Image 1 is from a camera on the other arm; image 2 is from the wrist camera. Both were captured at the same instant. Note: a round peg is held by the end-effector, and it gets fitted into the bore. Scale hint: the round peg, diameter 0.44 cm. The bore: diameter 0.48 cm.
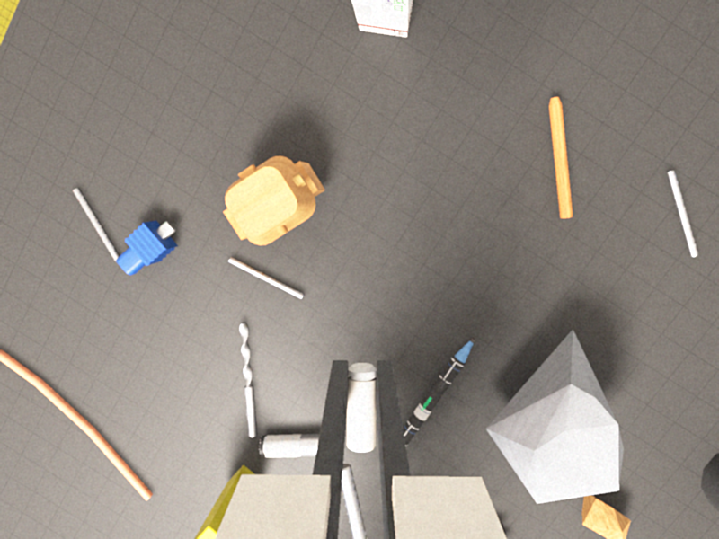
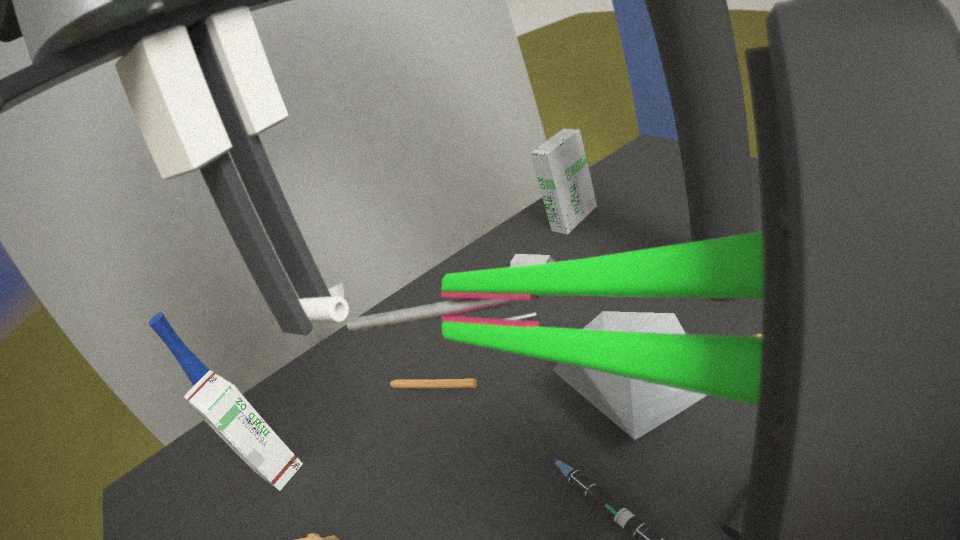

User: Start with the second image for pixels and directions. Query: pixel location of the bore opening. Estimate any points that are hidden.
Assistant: (339, 309)

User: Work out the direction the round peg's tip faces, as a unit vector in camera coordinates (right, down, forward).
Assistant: [-0.92, 0.19, 0.35]

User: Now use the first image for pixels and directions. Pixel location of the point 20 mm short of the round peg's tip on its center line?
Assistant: (357, 526)

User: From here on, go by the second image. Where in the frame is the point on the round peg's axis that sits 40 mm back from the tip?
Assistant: (464, 305)

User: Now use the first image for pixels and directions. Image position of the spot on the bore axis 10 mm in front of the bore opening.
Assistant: (360, 478)

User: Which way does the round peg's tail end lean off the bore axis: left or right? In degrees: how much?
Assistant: Right, 13°

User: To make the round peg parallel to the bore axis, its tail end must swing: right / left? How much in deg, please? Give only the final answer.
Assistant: Left, 13°

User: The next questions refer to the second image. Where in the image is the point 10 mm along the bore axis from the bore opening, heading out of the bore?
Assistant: (360, 308)

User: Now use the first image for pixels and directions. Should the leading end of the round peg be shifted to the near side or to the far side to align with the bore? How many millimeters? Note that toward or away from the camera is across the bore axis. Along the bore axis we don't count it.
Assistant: Near side, 2.9 mm

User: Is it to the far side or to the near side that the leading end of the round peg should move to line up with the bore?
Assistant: Near side

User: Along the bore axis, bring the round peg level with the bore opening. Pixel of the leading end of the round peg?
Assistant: (344, 442)

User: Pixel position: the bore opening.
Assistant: (361, 446)

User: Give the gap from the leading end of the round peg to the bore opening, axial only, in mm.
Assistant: 7.6 mm

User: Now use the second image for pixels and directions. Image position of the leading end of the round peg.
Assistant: (350, 325)

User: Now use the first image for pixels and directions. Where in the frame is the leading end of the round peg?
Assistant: (343, 466)

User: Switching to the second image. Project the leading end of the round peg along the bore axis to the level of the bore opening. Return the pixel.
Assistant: (334, 325)
